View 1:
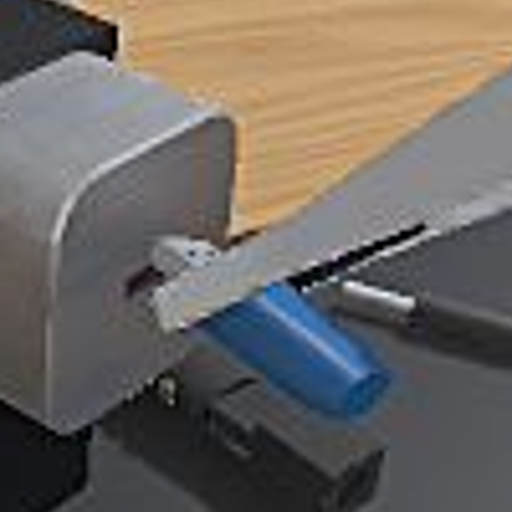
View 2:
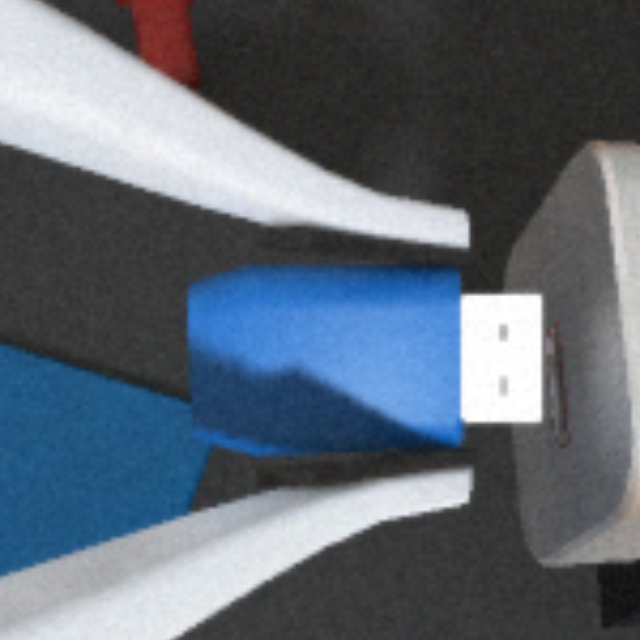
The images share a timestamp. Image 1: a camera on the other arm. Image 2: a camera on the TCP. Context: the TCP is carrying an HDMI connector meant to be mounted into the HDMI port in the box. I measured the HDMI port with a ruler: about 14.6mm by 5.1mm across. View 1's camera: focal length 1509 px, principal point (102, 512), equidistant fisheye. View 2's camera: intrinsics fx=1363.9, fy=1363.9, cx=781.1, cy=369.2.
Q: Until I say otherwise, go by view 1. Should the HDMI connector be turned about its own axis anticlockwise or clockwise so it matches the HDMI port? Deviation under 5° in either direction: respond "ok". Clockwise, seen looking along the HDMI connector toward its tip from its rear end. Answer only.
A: Anticlockwise
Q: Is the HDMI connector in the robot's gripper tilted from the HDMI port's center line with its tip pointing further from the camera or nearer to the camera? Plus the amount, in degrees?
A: Nearer, 4.7°
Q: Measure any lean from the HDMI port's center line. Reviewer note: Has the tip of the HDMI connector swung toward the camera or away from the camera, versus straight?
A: The tip has swung 4.7° toward the camera.
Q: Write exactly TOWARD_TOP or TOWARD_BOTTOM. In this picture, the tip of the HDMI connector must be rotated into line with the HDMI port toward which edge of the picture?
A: TOWARD_BOTTOM
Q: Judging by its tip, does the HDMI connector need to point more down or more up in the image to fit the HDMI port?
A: down
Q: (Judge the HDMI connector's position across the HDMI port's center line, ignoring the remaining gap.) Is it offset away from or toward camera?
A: Toward
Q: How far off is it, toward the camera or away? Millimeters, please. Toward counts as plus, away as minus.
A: +6 mm
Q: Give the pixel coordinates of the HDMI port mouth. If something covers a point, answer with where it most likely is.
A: (156, 275)
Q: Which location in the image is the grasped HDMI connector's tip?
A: (173, 250)
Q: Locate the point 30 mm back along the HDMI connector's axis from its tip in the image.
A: (327, 367)
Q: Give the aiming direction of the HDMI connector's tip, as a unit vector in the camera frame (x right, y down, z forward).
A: [-0.71, -0.61, 0.34]
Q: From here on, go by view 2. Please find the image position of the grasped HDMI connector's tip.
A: (540, 355)
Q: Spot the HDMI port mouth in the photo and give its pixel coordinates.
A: (557, 387)
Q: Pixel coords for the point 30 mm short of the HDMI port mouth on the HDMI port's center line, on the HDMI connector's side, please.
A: (293, 389)
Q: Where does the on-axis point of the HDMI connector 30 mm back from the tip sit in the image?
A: (261, 360)
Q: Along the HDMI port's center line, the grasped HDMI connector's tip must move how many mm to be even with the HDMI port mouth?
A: 4 mm
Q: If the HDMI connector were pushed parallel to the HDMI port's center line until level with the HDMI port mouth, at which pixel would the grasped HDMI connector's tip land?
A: (573, 355)
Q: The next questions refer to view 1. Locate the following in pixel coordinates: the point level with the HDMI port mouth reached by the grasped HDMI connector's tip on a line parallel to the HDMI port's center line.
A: (153, 240)
